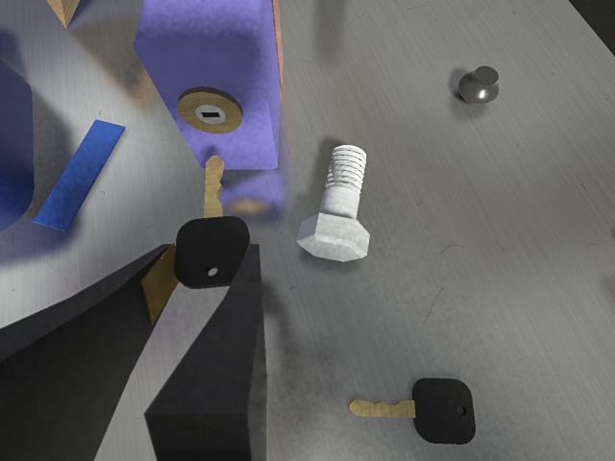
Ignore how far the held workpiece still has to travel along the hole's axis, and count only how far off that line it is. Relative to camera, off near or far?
Near
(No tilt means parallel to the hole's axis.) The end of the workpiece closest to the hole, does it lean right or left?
It leans left.
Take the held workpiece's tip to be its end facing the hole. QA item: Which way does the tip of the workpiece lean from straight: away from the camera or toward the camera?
The tip leans 7° away from the camera.
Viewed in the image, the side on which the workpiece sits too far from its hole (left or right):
Right
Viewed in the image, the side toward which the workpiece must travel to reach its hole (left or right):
Left
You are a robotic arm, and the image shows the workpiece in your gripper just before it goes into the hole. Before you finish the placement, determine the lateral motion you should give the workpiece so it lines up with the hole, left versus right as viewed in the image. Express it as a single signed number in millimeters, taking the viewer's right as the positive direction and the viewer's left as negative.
-4.0 mm
